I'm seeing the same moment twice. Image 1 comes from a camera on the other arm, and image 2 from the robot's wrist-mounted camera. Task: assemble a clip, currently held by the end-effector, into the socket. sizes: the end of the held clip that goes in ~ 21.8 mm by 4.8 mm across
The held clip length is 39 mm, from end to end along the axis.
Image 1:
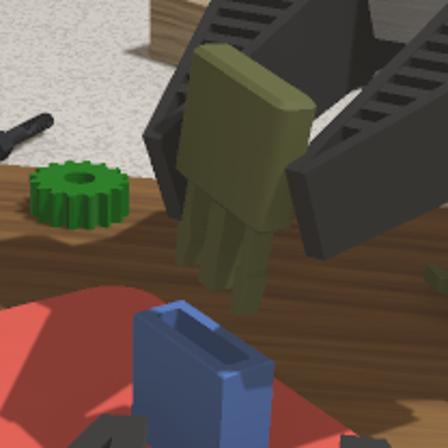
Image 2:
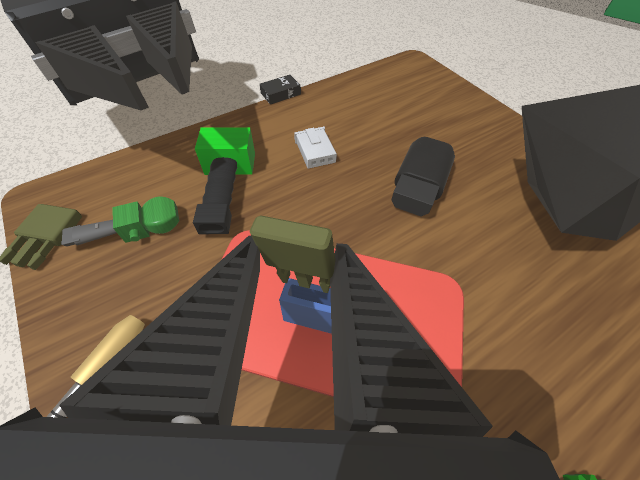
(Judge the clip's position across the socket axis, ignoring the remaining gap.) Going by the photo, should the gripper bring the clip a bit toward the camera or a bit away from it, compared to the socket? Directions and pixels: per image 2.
A bit toward the camera, 0.8 mm.
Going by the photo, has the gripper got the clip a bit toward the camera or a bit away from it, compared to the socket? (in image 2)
A bit away from the camera, 0.8 mm.
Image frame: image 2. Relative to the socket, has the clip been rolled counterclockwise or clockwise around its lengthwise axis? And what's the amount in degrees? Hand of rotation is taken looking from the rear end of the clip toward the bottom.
2 degrees clockwise
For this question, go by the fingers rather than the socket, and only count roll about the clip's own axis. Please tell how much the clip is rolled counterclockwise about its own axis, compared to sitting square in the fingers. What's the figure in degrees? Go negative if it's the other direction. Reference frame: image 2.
-14
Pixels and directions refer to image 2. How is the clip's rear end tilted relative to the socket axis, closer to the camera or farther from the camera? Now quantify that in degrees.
2 degrees closer
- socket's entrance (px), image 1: (202, 335)
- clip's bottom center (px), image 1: (215, 286)
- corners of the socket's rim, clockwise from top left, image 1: (154, 314), (179, 307), (252, 357), (227, 365)
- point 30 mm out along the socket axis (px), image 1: (209, 179)
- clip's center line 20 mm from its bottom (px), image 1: (234, 181)
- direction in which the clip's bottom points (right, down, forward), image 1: [-0.20, 0.82, 0.53]
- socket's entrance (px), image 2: (313, 295)
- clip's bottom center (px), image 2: (306, 282)
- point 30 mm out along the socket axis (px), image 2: (314, 260)
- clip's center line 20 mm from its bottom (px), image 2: (299, 259)
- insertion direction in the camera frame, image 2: [-0.02, 0.57, 0.82]
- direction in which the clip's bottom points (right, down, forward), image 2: [0.10, 0.53, 0.84]
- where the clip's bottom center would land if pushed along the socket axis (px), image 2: (306, 294)
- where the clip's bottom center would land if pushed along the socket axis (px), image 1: (213, 342)
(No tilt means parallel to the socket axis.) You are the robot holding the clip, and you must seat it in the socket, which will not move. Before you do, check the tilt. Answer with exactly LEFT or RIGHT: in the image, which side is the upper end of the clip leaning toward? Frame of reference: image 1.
RIGHT
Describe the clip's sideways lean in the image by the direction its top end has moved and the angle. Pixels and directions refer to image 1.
Right, 7°
